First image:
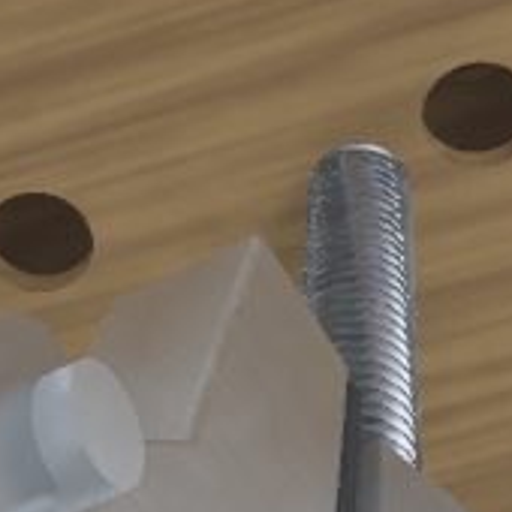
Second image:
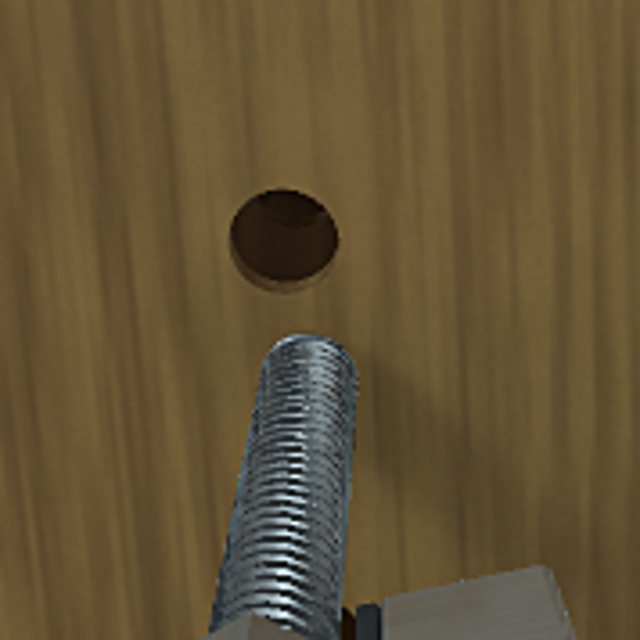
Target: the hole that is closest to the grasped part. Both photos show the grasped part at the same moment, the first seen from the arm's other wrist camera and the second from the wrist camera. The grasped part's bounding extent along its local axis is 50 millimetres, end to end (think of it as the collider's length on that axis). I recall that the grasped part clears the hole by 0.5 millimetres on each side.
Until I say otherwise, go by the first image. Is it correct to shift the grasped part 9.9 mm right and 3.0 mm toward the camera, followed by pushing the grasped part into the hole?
No. Swing the grasped part's rear end 3 deg right, pivoting on its tip. Then make that move, and push it straight in.
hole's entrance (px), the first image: (479, 115)
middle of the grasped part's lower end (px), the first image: (360, 187)
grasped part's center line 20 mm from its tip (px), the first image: (356, 327)
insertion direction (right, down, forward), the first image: [0.00, -0.31, 0.95]
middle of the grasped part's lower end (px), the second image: (309, 374)
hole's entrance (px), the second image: (283, 242)
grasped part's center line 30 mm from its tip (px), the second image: (279, 594)
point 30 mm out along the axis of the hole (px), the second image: (251, 403)
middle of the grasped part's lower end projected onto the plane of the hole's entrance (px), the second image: (311, 359)
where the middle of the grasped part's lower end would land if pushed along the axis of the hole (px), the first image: (359, 169)
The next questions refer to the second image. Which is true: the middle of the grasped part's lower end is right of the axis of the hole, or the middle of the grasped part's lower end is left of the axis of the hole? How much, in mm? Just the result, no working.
right, 3.7 mm
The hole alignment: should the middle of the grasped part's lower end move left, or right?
left
